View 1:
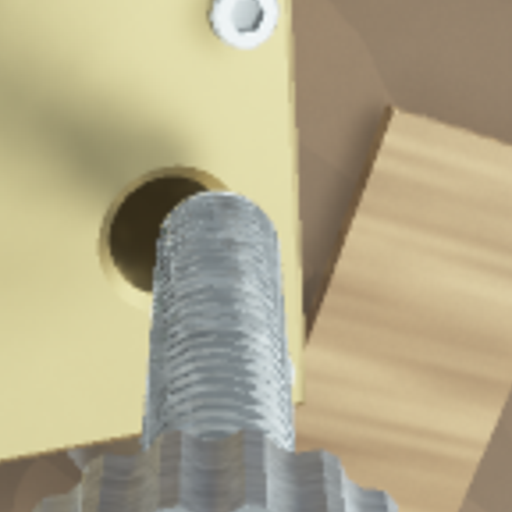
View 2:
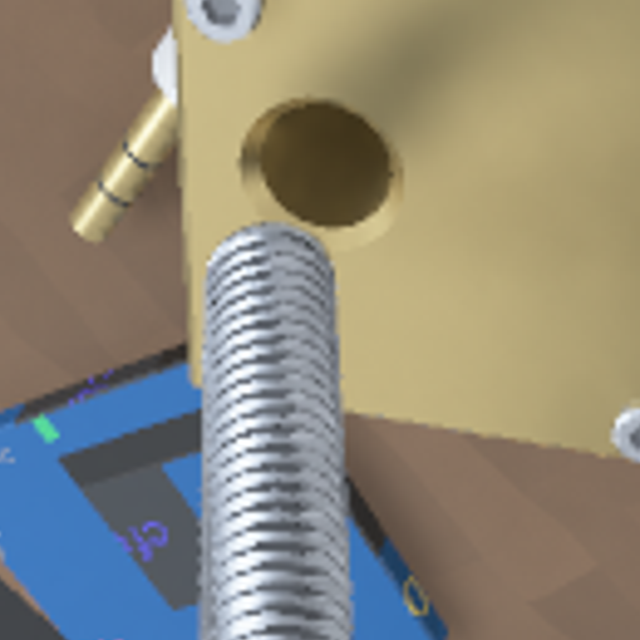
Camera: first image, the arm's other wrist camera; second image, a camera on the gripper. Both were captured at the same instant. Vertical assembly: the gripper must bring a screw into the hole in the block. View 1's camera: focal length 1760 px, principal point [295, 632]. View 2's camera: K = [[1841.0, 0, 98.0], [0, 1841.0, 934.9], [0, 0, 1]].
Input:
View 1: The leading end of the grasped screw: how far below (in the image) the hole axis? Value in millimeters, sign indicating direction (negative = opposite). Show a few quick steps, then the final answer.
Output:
Tip at [218, 246], hole at [172, 241]
Gap along the axis ≈ 10.8 mm
Pushed straight in, it lands at [187, 210]
Its miss has a component of 29.6 px toward the top of the picture
Scale that way ≈ 9.49 px/mm
Offset = 29.6 / 9.49 = 3.1 mm
So: -3.1

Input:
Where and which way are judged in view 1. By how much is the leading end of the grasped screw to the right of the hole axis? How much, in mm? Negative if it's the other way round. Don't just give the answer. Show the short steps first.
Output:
Tip at [218, 246], hole at [172, 241]
Gap along the axis ≈ 10.8 mm
Pushed straight in, it lands at [187, 210]
Its miss has a component of 15.4 px to the right
Scale that way ≈ 9.54 px/mm
Offset = 15.4 / 9.54 = 1.6 mm
So: 1.6

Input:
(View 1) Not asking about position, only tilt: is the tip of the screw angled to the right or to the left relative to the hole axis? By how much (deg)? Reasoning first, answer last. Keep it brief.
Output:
Tip at [218, 246]
50 mm back along its center line: [218, 504]
If it were straight, that would be at [417, 478]
The difference has a component of 191.3 px to the left
At about 12.99 px/mm, that's 191.3 / 12.99 = 14.7 mm
Its tail end leans asin(14.7 / 50) = 17° that way, so its tip points to the right
So: Right, 17°

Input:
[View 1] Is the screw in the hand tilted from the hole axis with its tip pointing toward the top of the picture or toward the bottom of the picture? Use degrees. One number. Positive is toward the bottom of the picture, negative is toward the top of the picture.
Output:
-1
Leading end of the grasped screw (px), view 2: [269, 275]
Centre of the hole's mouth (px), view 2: [321, 177]
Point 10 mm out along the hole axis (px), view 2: [290, 243]
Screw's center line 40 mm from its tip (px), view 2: [275, 597]
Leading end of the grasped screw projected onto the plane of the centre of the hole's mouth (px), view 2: [302, 203]
